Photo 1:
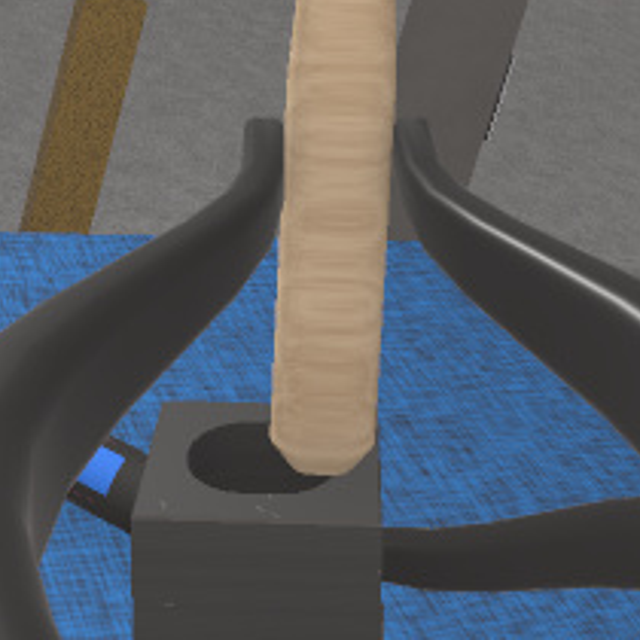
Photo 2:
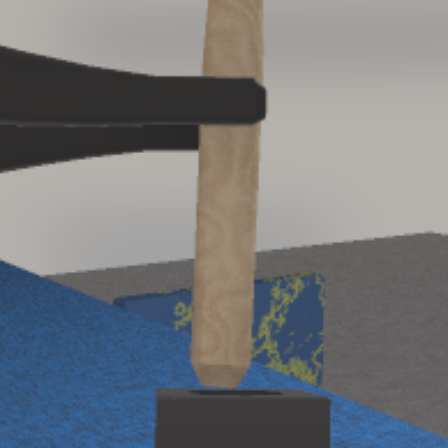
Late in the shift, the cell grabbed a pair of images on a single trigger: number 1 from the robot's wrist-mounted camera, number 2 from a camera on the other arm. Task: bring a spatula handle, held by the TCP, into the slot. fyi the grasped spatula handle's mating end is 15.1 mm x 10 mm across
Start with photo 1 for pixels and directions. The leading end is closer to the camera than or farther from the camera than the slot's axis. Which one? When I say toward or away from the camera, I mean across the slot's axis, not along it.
closer
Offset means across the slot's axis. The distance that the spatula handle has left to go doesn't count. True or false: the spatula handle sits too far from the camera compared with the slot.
False
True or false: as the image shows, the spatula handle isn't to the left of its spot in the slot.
True
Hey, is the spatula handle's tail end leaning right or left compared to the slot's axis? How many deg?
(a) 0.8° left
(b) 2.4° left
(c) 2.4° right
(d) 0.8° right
c
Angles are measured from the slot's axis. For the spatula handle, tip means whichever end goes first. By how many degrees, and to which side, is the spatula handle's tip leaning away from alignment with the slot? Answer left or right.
2.4 degrees, left
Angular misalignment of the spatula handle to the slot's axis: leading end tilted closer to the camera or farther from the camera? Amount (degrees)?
1.7° closer
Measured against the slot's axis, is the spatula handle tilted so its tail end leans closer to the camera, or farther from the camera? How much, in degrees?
1.7° farther
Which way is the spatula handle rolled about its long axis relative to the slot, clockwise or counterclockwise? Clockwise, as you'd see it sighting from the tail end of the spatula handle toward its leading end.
counterclockwise
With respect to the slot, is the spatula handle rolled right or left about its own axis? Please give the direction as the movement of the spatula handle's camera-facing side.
right
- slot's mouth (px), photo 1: (263, 456)
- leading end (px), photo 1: (321, 462)
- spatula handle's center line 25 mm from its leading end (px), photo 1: (330, 298)
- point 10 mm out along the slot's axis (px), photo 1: (263, 394)
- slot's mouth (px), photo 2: (235, 392)
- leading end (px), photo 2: (219, 385)
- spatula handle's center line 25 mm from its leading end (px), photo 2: (225, 243)
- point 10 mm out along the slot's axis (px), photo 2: (235, 338)
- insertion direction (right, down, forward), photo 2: [-0.01, 1.00, -0.01]
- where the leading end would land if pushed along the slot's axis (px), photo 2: (219, 394)
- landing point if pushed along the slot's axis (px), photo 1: (321, 472)
